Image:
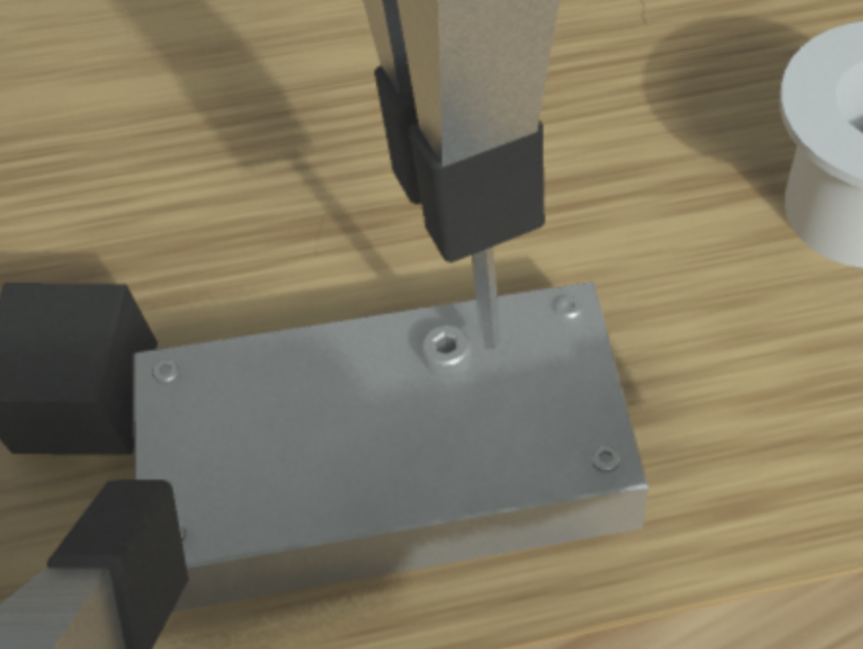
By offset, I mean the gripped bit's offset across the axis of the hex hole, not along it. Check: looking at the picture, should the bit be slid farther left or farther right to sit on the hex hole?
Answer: Farther left

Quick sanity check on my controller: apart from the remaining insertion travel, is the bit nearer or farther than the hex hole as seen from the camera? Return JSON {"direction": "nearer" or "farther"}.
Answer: {"direction": "nearer"}

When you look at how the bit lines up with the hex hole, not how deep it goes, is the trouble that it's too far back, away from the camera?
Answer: No

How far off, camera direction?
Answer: 3.2 mm too close to the camera.
